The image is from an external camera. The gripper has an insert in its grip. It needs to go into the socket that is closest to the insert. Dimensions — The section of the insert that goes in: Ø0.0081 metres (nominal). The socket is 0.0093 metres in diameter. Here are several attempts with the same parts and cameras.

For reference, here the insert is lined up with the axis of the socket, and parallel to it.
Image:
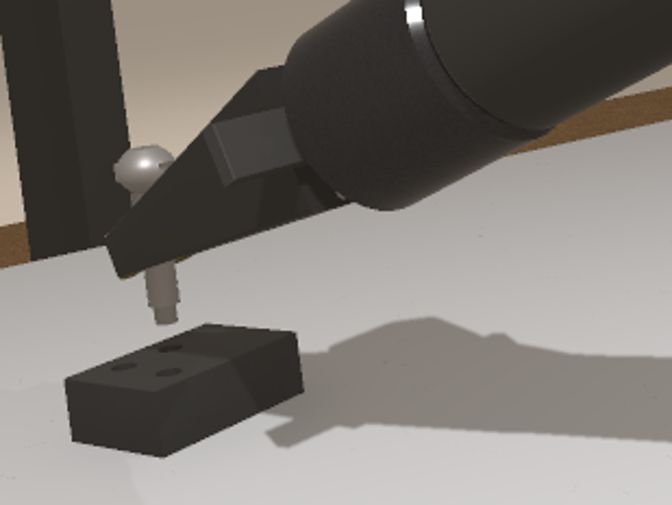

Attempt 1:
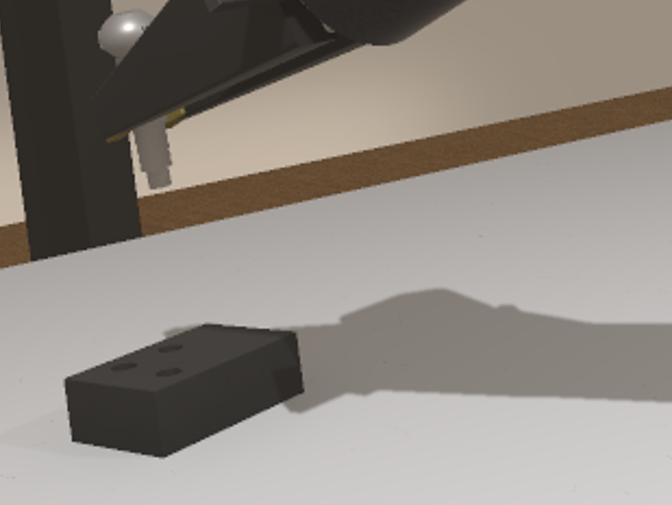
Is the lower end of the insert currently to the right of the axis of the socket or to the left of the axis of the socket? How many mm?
4.2 mm right
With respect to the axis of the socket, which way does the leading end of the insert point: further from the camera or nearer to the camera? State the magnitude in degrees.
3 degrees further
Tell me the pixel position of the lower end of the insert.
[160, 186]

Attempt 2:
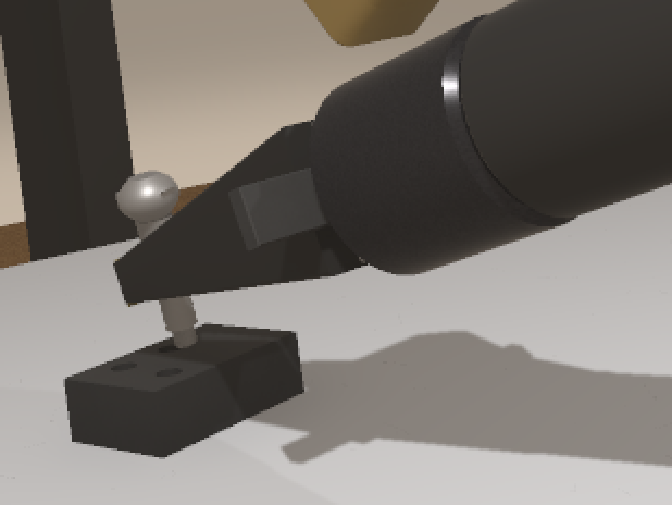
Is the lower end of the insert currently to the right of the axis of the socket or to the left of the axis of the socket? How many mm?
5.9 mm right
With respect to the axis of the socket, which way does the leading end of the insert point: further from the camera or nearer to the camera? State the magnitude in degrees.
5 degrees further
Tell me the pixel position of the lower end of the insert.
[186, 343]

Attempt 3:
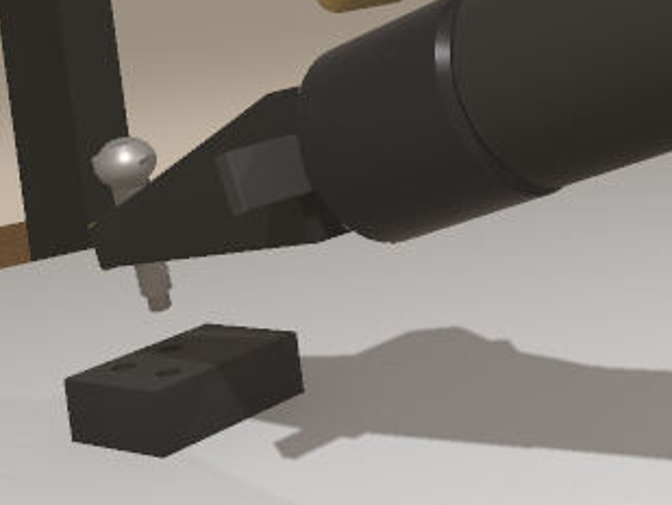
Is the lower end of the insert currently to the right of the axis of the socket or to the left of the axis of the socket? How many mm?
1.5 mm left
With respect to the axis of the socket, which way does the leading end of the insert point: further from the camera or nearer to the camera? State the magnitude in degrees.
10 degrees further
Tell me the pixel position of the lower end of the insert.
[160, 307]

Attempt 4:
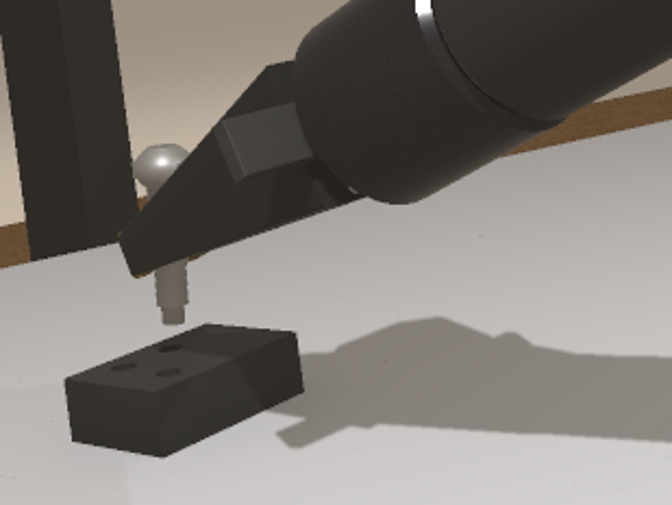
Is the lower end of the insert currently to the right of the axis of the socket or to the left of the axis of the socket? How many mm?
2.4 mm right
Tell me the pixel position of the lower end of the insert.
[173, 322]

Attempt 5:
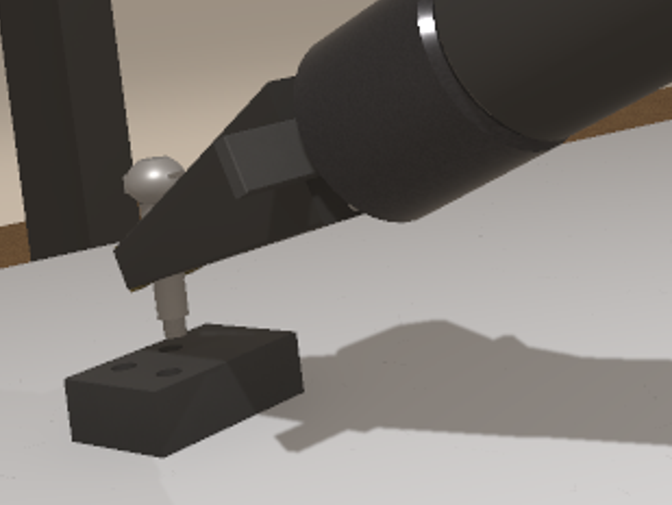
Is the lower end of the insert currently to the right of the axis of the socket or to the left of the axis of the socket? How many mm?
2.6 mm right
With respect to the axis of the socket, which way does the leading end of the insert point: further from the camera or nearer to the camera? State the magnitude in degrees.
2 degrees nearer
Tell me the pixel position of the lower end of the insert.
[175, 335]

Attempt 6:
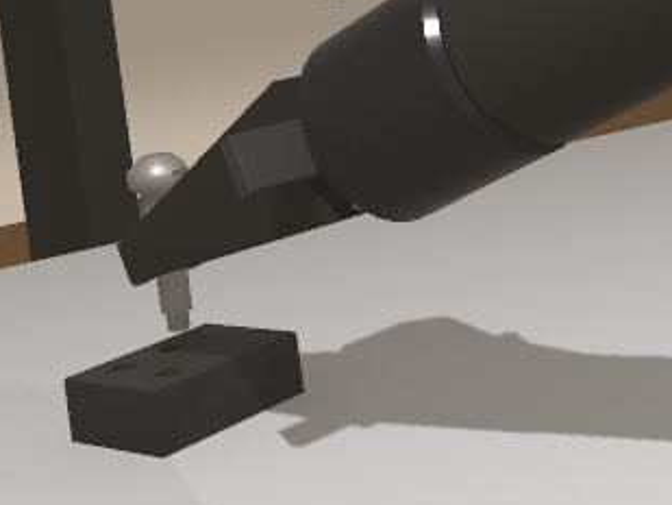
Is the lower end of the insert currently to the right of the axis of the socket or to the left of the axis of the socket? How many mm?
4.1 mm right
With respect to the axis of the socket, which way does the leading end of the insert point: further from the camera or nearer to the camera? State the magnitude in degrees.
0 degrees
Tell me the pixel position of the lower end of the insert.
[179, 328]

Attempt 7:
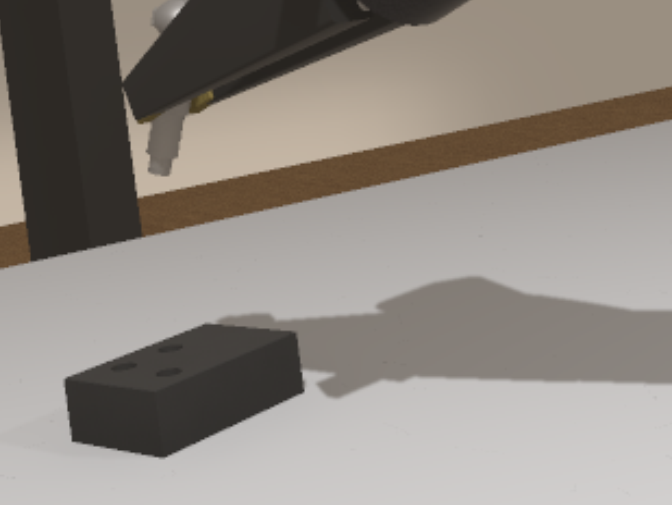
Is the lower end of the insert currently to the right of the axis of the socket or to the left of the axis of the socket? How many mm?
4.2 mm right
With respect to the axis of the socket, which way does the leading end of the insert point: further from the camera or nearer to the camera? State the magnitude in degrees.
5 degrees further
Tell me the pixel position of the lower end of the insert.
[158, 173]
